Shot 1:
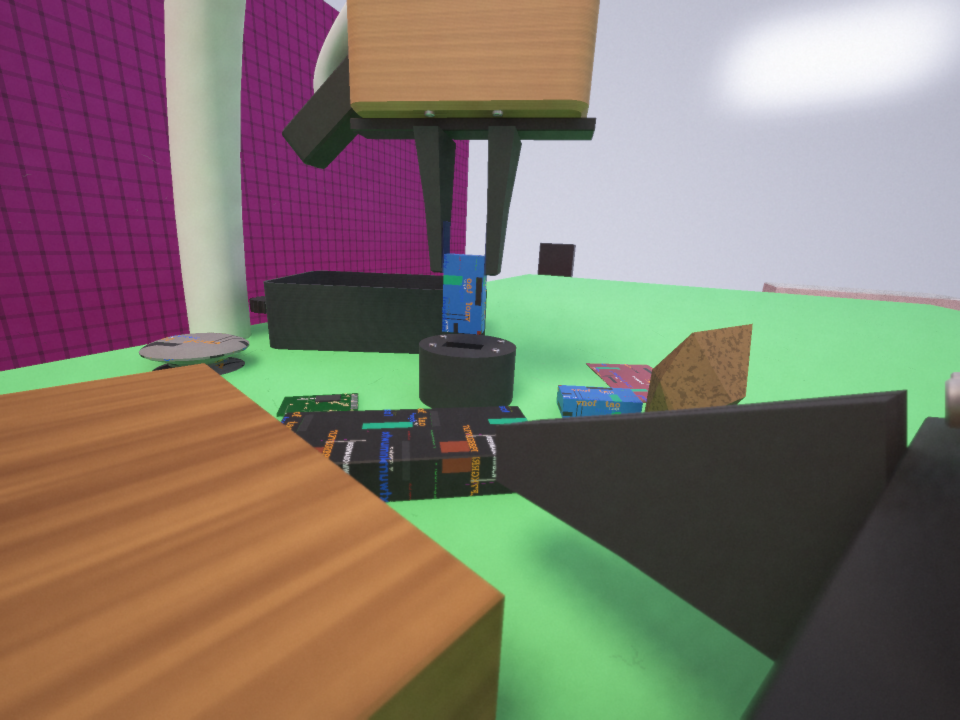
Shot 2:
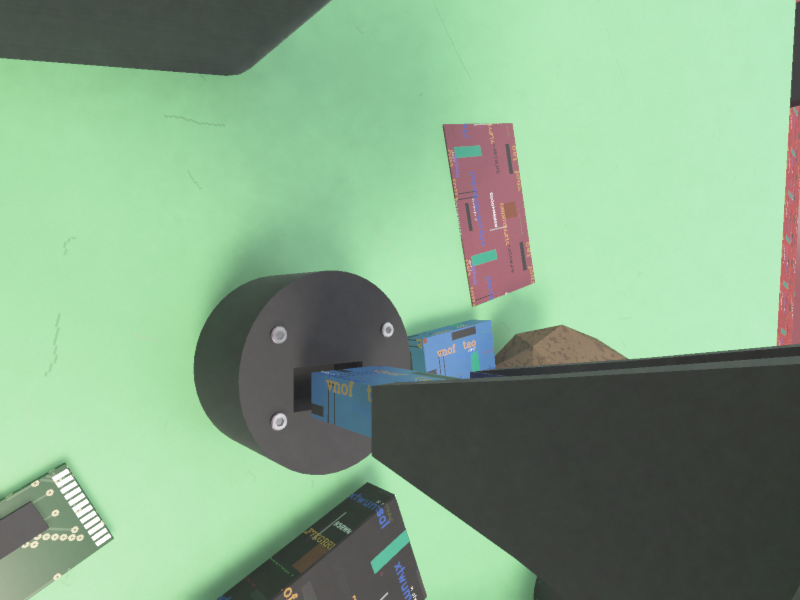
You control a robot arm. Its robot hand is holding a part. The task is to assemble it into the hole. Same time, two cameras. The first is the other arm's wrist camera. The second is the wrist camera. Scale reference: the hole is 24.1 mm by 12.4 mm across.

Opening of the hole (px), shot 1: [463, 345]
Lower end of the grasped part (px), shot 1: [463, 331]
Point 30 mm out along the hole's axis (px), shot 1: [464, 296]
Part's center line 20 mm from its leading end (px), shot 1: [464, 298]
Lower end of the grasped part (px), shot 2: [347, 389]
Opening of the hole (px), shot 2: [329, 385]
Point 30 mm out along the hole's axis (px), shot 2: [397, 401]
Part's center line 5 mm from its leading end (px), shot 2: [358, 392]
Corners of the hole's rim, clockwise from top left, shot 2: [293, 367], [362, 361], [362, 401], [293, 412]
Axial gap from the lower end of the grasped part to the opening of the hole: 9 mm
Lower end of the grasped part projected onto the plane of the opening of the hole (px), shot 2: [329, 385]
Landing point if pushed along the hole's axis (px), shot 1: [462, 345]
